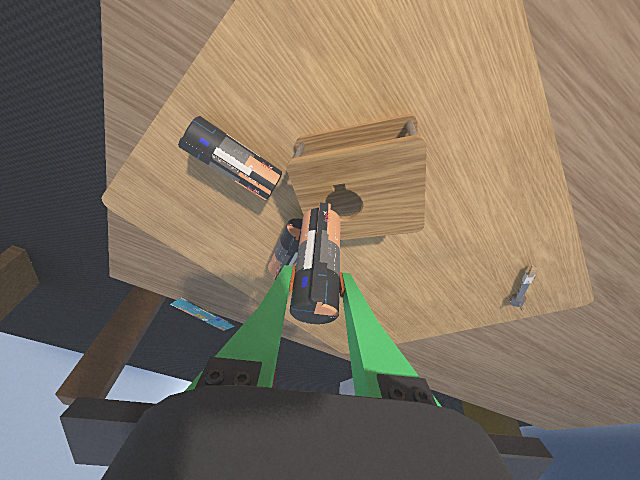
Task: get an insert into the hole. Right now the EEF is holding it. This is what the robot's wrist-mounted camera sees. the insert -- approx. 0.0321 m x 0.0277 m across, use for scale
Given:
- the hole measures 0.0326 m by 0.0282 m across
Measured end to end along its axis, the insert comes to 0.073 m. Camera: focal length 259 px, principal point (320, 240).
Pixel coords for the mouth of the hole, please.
(343, 206)
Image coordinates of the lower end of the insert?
(321, 220)
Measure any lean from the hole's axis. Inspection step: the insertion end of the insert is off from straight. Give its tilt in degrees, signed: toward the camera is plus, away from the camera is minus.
4.9°
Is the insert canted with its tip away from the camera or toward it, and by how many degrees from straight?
Tip toward the camera, 4.9°
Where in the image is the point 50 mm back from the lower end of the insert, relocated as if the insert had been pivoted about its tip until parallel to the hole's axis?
(313, 274)
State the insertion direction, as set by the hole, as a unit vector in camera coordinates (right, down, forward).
[0.11, -0.71, 0.70]
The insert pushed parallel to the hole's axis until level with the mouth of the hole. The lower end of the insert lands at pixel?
(323, 208)
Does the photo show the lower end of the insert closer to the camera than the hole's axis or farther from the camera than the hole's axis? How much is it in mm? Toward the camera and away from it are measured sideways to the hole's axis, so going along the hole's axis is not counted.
farther, 4.3 mm
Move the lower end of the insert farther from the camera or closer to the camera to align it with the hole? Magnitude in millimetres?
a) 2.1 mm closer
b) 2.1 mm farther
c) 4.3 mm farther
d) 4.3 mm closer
d
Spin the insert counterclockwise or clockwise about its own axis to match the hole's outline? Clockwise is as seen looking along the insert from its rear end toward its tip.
counterclockwise
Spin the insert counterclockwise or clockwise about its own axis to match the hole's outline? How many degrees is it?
counterclockwise, 22.5 degrees
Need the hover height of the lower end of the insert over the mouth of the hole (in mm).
14.1 mm
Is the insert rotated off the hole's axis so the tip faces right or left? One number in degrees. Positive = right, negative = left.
-2.9
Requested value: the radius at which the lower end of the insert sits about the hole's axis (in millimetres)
15.4 mm
